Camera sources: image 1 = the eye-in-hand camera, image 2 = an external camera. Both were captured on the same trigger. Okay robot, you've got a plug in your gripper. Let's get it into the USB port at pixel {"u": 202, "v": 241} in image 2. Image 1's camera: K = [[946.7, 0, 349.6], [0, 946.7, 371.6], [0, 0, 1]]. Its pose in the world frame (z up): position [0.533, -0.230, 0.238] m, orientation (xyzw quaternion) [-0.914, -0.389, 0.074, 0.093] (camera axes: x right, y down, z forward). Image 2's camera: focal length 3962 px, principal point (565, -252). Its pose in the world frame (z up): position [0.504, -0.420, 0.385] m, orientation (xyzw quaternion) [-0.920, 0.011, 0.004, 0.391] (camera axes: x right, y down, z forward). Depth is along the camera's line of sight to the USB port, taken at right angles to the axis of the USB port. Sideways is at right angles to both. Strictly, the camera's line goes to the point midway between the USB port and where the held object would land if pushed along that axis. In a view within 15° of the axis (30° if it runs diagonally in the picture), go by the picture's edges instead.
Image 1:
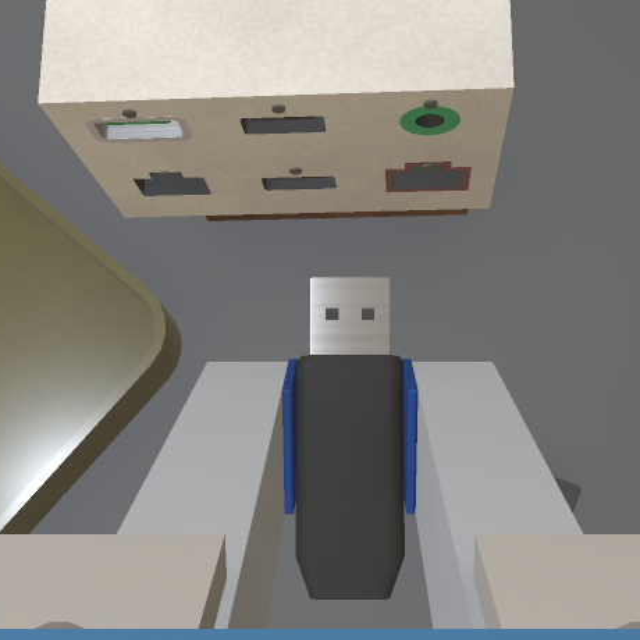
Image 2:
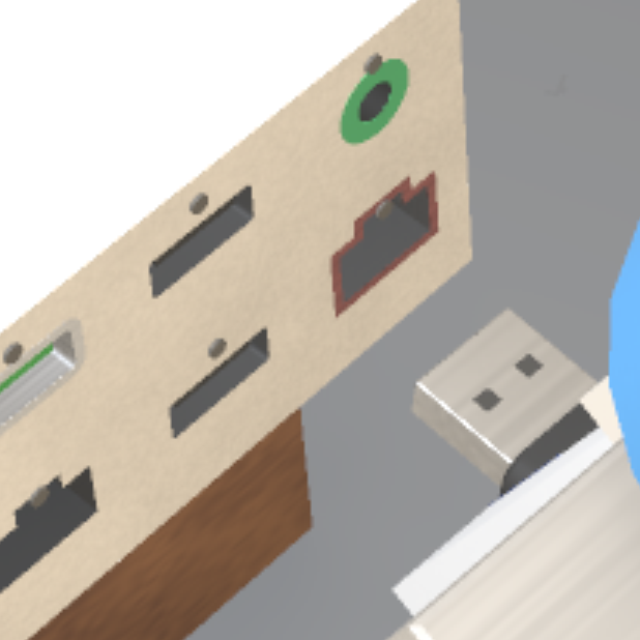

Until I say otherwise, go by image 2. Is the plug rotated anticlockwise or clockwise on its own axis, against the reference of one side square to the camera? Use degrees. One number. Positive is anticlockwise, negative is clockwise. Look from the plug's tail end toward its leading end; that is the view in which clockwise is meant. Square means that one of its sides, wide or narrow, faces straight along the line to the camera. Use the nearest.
-30

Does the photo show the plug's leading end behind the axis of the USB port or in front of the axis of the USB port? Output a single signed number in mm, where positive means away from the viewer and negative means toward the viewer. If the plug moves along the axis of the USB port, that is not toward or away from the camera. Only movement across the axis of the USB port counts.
10.6

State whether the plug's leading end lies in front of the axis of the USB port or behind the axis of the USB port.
Behind

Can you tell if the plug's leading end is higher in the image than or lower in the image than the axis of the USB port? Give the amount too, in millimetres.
5.2 mm higher

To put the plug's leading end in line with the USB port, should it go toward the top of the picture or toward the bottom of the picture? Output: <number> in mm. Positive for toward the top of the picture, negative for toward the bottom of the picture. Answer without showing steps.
-5.2

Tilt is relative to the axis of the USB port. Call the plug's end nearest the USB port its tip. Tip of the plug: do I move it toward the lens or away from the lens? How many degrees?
Away from the lens, 6°

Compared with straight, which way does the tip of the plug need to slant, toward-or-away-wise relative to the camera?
Away from the camera

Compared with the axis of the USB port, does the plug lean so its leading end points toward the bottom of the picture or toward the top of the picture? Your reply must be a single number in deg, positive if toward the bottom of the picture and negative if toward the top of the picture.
-3

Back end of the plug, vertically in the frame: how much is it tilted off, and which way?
3°, down

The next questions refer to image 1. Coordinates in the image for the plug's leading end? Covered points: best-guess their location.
(350, 279)

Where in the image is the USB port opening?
(283, 125)

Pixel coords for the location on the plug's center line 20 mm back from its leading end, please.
(350, 411)

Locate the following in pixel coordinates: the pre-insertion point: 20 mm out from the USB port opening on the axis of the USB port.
(281, 251)

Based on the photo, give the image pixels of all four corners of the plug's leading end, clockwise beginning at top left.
(309, 276), (390, 276), (389, 282), (311, 282)

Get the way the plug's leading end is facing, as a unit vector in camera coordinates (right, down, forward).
[0.00, -0.99, 0.11]

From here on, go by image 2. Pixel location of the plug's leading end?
(459, 358)

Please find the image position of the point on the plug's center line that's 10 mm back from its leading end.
(541, 427)

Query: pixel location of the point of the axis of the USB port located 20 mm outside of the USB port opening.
(362, 361)

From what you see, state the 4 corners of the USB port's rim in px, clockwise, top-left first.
(148, 264), (250, 182), (254, 218), (153, 300)

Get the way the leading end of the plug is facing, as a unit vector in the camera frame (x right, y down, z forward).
[-0.73, -0.54, 0.42]

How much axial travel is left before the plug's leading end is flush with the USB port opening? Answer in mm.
22.1 mm

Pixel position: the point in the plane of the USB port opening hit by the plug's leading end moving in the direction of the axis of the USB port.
(283, 228)

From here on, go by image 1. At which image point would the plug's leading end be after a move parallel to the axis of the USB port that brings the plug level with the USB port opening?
(349, 145)

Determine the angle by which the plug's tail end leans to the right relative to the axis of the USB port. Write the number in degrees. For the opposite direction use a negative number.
0

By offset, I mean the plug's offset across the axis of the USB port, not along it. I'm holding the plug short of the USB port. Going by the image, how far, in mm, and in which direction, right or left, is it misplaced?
10.2 mm, right

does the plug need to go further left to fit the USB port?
yes
